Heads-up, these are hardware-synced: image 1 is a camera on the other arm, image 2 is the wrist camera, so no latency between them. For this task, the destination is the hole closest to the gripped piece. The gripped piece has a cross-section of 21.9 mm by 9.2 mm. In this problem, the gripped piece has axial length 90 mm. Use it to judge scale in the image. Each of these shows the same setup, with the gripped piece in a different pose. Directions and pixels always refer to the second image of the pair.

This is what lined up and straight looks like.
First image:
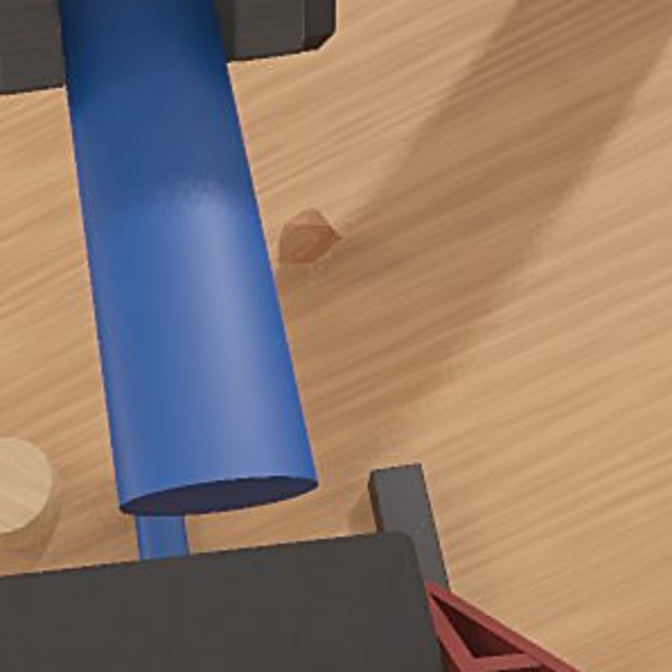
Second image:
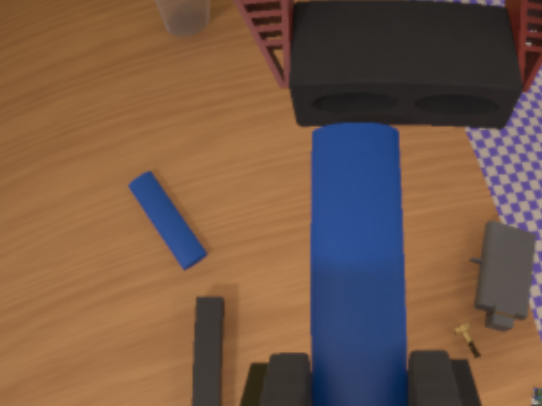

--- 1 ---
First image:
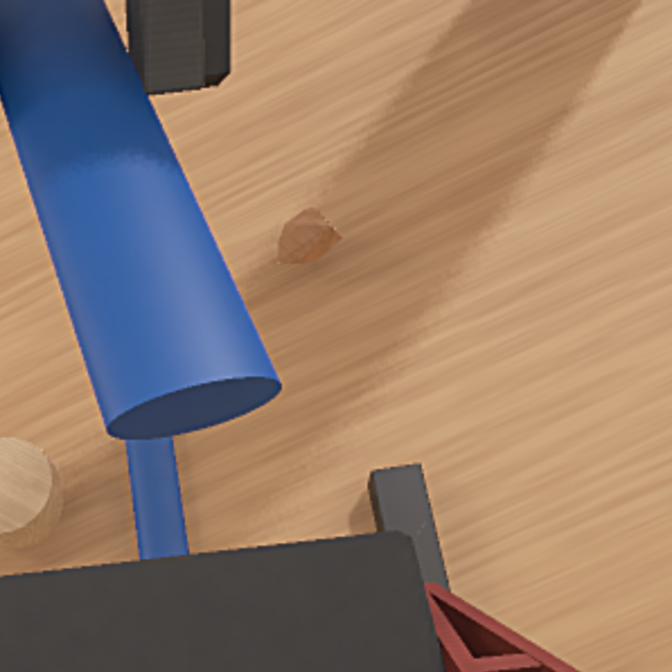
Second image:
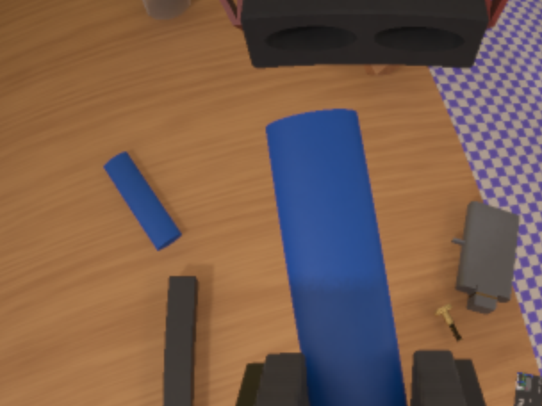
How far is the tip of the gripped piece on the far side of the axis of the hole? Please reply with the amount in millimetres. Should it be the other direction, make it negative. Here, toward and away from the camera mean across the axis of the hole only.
4.4
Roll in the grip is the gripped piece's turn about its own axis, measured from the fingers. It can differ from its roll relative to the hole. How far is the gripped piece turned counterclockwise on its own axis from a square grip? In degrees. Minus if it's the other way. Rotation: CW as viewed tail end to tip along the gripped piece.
-0.6
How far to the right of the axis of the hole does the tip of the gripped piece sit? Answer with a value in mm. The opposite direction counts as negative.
0.7
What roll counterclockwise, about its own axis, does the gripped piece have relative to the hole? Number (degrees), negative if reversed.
1.2
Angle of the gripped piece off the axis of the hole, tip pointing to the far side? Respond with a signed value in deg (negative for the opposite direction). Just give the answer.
-7.5
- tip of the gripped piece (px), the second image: [311, 119]
